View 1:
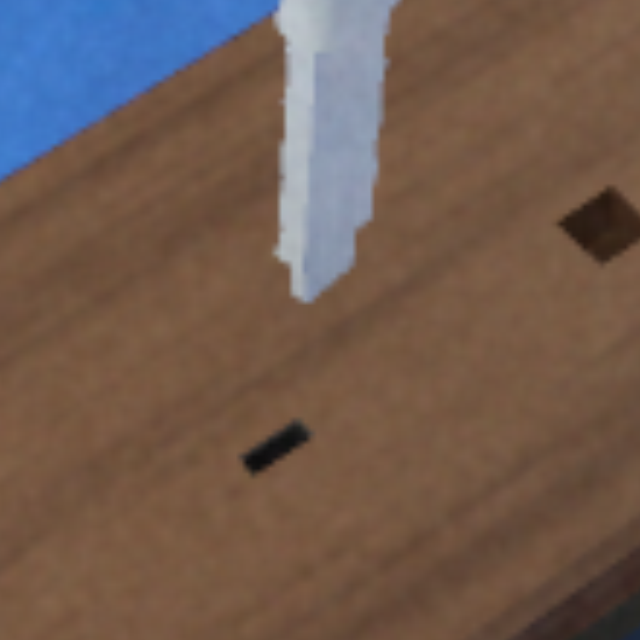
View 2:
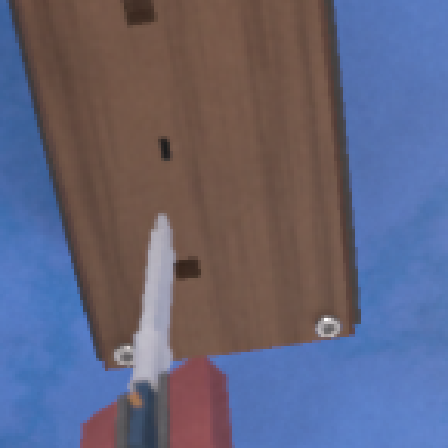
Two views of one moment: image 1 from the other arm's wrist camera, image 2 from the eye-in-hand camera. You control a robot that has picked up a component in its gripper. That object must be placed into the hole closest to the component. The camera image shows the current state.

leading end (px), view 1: (322,279)
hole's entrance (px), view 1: (276,447)
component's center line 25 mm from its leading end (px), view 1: (338,36)
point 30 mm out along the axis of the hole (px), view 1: (227,170)
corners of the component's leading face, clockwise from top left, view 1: (290,293), (338,254), (352,266), (305,305)
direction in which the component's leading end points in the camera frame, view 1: [-0.10, 0.60, 0.79]
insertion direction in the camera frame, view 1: [0.02, 0.62, 0.78]
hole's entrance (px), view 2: (165,149)
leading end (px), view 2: (164,223)
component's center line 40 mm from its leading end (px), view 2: (147,407)
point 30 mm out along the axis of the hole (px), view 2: (169,252)
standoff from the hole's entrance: 0.016 m
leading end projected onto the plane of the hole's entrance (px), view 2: (162,171)
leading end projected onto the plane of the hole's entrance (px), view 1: (343,420)

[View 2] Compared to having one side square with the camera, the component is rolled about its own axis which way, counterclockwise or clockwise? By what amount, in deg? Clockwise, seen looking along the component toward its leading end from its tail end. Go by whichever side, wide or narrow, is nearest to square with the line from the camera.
Hard to tell from this view: somewhere between 5° clockwise and 32° counterclockwise. A closer look or another angle would help.

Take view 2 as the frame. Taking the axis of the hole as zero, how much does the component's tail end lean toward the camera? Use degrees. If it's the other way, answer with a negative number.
-5

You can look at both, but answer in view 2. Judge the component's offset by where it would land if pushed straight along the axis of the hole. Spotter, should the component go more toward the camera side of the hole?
Yes

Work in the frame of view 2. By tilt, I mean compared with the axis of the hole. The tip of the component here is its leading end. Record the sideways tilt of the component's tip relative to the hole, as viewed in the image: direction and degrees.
Right, 5°

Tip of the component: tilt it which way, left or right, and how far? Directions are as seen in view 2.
5° to the left

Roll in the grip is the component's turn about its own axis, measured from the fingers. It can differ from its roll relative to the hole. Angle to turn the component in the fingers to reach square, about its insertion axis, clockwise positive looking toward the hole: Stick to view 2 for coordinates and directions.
-20°

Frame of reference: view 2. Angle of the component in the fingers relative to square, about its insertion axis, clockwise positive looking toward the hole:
+20°
